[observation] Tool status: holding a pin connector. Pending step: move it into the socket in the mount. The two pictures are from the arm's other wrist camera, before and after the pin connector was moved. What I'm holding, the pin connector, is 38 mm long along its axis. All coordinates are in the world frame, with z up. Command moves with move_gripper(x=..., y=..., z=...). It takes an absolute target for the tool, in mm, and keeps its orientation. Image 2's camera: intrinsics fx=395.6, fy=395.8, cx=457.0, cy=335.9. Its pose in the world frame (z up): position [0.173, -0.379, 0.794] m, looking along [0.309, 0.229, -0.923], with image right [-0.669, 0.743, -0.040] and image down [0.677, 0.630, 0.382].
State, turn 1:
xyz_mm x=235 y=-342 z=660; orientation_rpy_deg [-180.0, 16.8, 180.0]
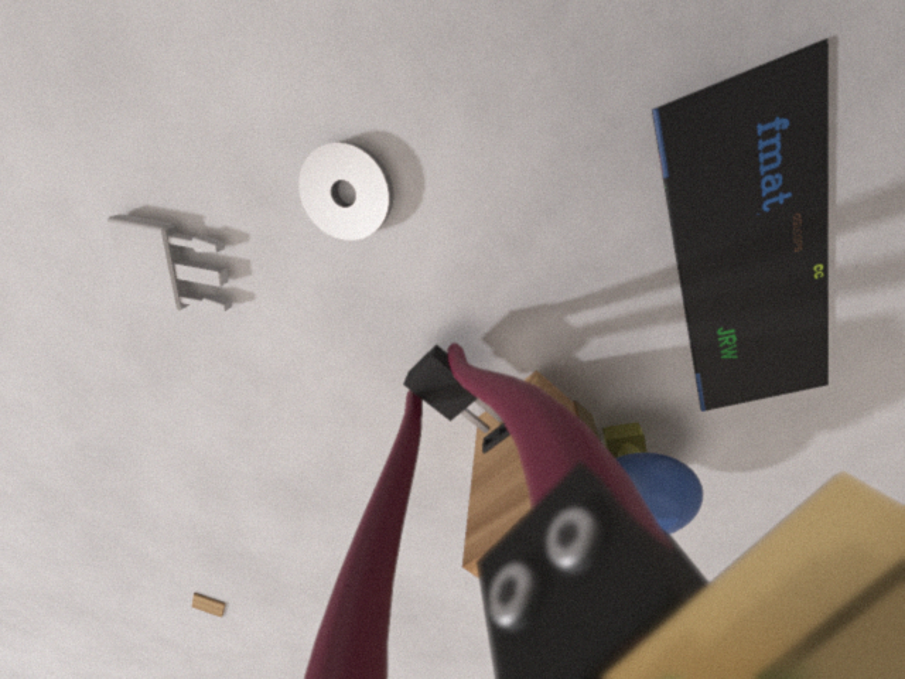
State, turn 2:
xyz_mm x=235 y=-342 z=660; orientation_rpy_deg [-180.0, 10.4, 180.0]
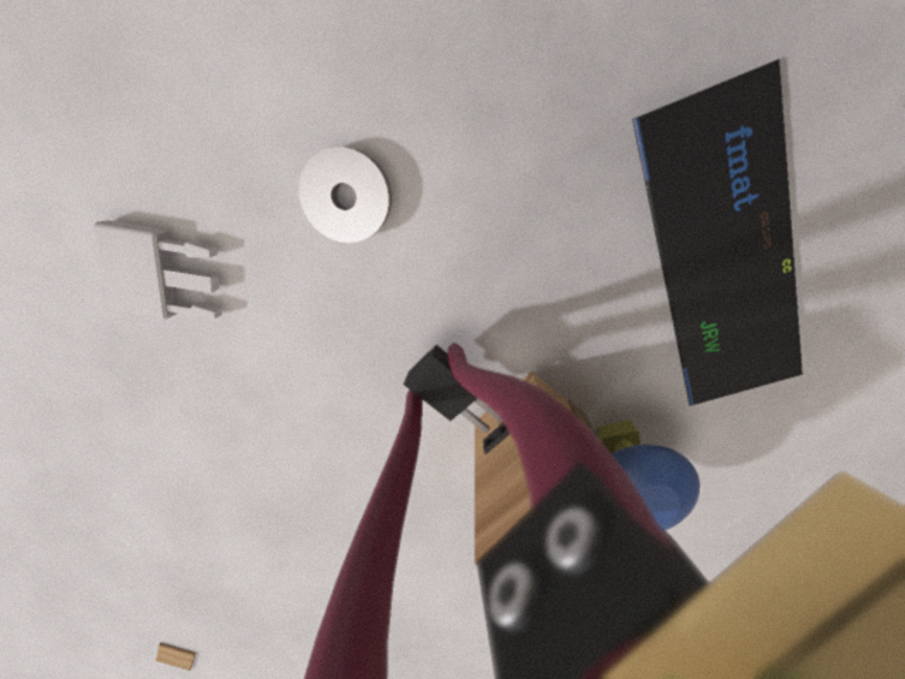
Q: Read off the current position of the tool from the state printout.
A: x=235 y=-342 z=660
